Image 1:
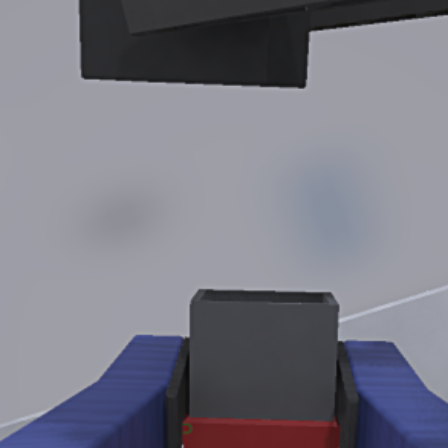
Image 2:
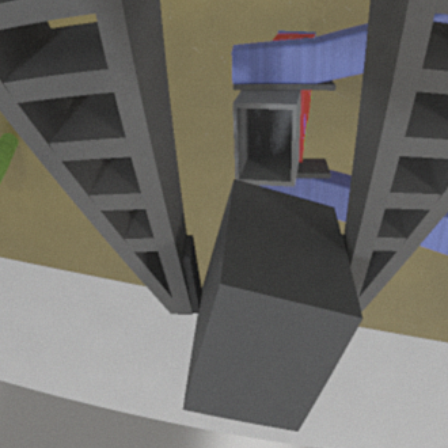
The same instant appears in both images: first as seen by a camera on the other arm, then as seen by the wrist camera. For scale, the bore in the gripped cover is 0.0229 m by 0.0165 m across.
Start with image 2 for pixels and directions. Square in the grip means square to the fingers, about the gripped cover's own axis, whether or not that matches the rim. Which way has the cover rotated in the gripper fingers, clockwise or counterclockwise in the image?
Clockwise

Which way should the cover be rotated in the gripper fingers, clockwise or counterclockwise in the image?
Counterclockwise

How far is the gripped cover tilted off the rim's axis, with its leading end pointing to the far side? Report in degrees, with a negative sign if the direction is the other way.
+2.9

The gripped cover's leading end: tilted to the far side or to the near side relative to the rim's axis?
far side

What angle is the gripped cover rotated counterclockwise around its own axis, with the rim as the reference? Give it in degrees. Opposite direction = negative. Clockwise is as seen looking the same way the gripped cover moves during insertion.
-17.2

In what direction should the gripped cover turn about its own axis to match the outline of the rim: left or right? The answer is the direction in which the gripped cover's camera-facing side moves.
left

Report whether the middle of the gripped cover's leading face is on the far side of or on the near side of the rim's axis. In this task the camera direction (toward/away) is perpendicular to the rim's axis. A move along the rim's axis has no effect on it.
far side
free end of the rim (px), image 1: (264, 296)
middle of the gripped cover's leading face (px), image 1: (198, 84)
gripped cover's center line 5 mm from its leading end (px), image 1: (199, 45)
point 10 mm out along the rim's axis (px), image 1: (266, 230)
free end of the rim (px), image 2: (264, 145)
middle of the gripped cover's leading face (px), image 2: (264, 249)
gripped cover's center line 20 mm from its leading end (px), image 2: (264, 313)
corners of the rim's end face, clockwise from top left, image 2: (232, 102), (296, 104), (294, 186), (235, 184)
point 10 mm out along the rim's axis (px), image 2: (259, 161)
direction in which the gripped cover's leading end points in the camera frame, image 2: [-0.01, -0.59, 0.81]
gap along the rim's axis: 30 mm
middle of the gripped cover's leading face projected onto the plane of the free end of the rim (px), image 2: (279, 183)
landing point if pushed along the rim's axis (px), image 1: (196, 297)

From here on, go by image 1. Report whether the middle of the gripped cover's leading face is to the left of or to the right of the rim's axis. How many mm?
10 mm left

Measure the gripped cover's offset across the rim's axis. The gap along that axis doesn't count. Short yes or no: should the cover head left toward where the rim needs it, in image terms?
No
